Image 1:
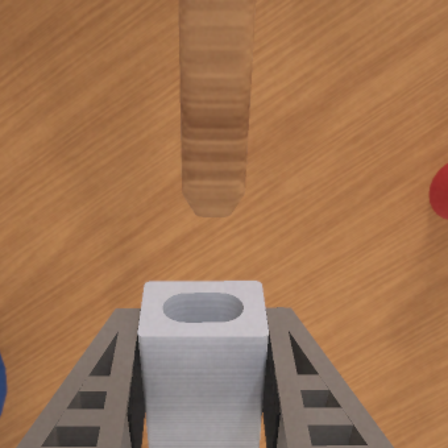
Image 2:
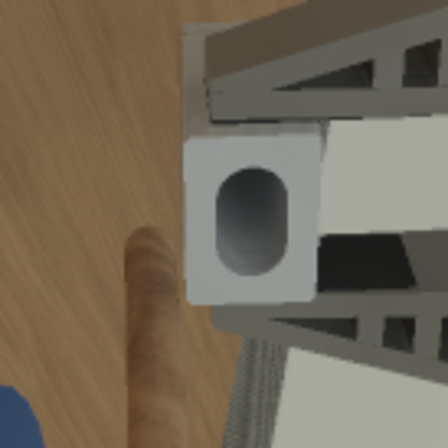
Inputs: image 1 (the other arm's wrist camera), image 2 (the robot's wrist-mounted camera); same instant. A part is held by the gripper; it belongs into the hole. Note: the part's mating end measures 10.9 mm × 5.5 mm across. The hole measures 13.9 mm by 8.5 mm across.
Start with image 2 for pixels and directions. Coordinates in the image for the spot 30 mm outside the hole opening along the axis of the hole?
(267, 348)

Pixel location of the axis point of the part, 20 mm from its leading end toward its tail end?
(153, 342)

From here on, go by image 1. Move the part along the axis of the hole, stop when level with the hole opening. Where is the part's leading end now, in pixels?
(212, 268)

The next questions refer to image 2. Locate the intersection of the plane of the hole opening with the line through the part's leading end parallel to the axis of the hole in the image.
(149, 211)

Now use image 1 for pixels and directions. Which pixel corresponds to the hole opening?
(203, 307)

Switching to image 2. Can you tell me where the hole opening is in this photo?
(251, 223)

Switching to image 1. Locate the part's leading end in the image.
(213, 212)

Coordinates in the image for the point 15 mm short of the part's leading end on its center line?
(214, 129)

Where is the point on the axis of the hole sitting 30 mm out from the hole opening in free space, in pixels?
(202, 136)

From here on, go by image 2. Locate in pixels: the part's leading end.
(149, 256)

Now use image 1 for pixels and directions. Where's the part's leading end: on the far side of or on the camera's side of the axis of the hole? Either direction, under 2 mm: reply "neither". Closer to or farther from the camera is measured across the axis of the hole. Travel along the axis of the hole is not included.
Far side

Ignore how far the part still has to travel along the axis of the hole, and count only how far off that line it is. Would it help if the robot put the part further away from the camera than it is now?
No

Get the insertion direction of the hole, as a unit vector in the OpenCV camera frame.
[0.01, 0.79, 0.61]

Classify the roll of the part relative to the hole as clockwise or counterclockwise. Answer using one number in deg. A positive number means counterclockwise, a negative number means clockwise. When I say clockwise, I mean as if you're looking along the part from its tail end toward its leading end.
-1

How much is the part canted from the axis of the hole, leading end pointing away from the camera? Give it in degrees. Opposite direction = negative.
1

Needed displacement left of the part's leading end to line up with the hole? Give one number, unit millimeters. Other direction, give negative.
2

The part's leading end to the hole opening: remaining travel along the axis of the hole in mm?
12 mm

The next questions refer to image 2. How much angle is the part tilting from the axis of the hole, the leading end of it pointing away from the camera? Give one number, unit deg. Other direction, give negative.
1
